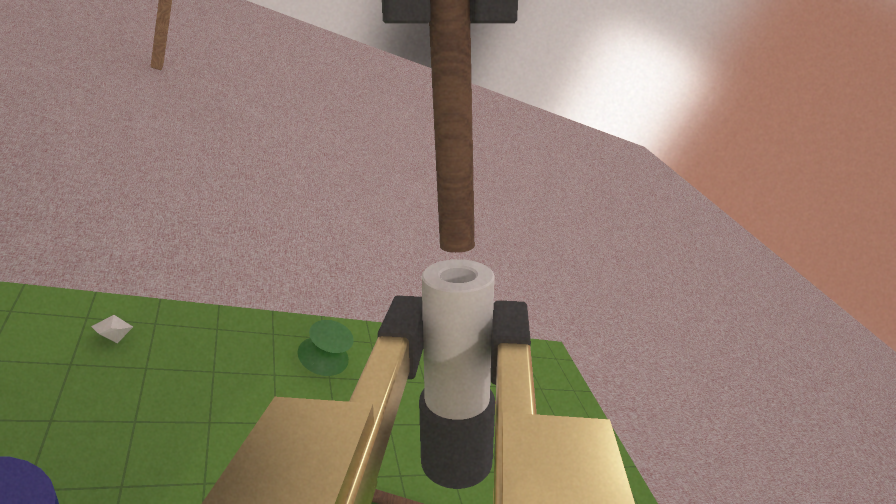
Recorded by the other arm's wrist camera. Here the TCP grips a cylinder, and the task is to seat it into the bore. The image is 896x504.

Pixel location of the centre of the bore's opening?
[458, 273]
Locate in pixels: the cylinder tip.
[457, 245]
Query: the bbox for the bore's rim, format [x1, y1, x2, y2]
[440, 266, 476, 282]
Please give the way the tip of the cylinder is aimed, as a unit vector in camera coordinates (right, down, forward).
[0.04, 0.92, 0.39]
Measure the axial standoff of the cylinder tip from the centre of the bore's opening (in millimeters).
6.1
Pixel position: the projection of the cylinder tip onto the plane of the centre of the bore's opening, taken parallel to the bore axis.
[457, 269]
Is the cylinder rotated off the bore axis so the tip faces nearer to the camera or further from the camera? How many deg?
1° nearer
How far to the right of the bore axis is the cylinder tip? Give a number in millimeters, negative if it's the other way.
-0.2
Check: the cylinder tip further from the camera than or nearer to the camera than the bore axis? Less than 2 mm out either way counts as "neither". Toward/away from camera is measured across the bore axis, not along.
further
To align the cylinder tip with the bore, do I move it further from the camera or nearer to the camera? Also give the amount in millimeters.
2.6 mm nearer
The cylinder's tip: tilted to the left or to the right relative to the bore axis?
right
